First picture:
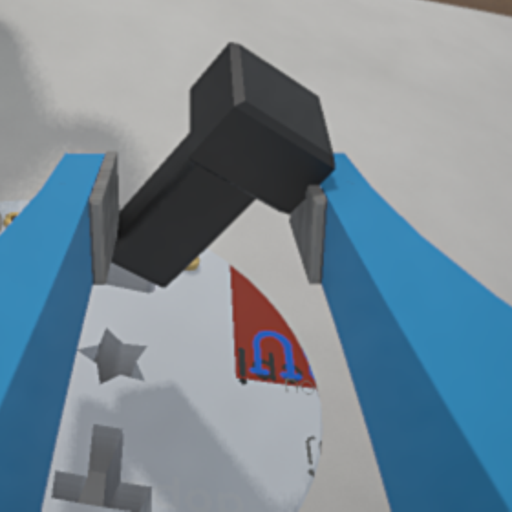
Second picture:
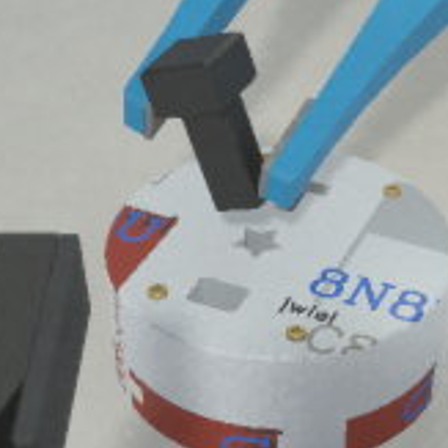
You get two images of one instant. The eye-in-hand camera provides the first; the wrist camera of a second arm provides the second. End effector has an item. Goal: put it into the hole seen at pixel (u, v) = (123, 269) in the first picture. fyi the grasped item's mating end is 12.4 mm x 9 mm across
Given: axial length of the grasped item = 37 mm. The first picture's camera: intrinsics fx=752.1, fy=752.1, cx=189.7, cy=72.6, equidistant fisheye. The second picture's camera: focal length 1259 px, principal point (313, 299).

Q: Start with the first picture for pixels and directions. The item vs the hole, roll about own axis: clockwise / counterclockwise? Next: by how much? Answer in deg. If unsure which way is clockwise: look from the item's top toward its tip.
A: 0°
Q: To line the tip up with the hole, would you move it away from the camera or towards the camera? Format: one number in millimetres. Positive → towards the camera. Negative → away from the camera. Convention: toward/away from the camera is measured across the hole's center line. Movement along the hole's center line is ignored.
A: -14
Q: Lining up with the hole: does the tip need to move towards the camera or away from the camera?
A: Away
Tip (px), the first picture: (137, 255)
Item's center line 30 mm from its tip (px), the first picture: (253, 133)
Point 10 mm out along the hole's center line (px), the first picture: (135, 232)
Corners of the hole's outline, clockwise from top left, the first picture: (93, 246), (157, 259), (155, 294), (88, 280)
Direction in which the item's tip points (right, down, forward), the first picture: [-0.58, 0.70, 0.41]
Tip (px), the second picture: (245, 200)
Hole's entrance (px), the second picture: (217, 293)
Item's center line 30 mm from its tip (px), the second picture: (201, 80)
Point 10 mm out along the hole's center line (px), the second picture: (216, 259)
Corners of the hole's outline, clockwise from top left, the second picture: (202, 274), (251, 289), (234, 313), (183, 298)
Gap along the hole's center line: 17 mm
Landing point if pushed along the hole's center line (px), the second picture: (246, 260)
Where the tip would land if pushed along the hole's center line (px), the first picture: (115, 323)
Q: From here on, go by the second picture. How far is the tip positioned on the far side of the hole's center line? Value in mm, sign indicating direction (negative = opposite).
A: 12
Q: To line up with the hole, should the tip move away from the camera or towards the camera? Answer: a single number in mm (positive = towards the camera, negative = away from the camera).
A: 12
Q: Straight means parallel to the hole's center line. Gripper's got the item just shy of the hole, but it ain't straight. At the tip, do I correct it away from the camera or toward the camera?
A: Away
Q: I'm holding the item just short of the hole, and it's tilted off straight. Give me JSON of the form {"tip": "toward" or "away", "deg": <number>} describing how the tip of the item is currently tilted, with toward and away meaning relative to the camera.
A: {"tip": "toward", "deg": 10}
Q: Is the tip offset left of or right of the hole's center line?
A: Right
